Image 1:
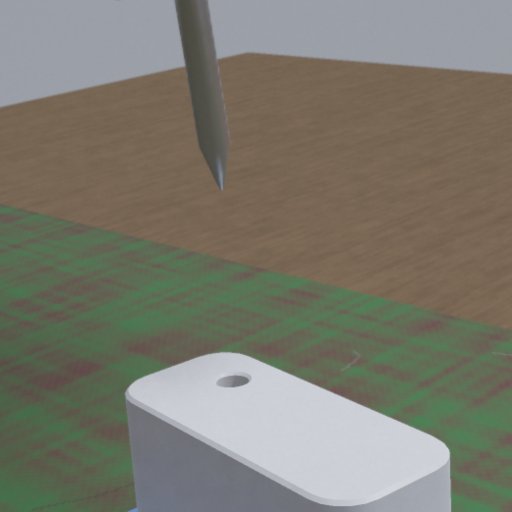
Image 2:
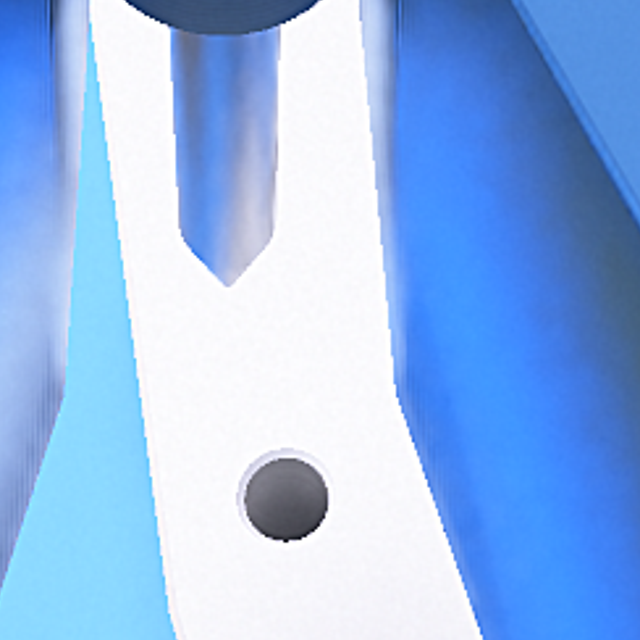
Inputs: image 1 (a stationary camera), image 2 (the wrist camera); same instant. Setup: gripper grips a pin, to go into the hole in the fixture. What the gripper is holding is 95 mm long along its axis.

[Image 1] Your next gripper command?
Swing the pin's back end 4.6° right and 2.9° farther from the camera, pivoting on its bottom. Shift the pin 0.7 mm left. Then slide it straight in.
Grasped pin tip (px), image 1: (221, 189)
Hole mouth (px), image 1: (232, 379)
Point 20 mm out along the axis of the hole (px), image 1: (223, 266)
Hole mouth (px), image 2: (286, 497)
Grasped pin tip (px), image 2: (227, 280)
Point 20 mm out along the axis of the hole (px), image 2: (258, 382)
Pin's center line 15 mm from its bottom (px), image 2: (226, 154)
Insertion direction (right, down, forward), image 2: [0.11, 0.57, 0.81]
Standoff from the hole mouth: 33.2 mm
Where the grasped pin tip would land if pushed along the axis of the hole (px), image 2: (278, 487)
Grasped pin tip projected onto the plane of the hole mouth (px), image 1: (236, 379)
